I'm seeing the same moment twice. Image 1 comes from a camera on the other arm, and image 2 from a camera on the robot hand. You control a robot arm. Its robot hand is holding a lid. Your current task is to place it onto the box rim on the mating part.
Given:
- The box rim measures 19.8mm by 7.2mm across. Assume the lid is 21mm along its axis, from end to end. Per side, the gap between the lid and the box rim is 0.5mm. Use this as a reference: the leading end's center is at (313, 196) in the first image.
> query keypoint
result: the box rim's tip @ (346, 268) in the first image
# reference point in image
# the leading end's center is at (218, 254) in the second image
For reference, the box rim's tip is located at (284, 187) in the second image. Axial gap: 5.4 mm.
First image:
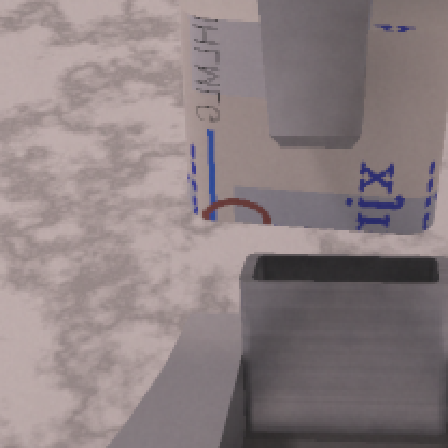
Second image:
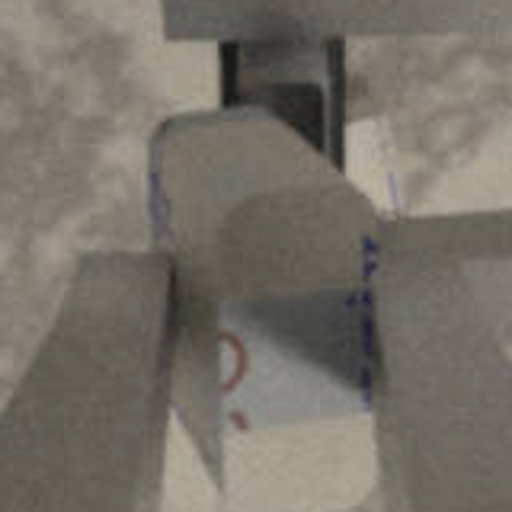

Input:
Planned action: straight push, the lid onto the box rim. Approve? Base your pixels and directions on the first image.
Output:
Not yet. Swing the lid's tail end 3° left and 17° to the far side, pivoting on its leading end. Shift the lid 3.1 mm right and 5.4 mm to the near side. Then guide it straight on.
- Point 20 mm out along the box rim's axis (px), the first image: (346, 59)
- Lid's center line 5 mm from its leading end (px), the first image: (315, 153)
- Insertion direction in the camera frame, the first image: [0.00, 0.92, 0.39]
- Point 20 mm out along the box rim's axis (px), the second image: (288, 293)
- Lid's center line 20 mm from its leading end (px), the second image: (296, 352)
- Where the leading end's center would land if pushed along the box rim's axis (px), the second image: (220, 227)
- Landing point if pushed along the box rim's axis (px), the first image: (314, 248)
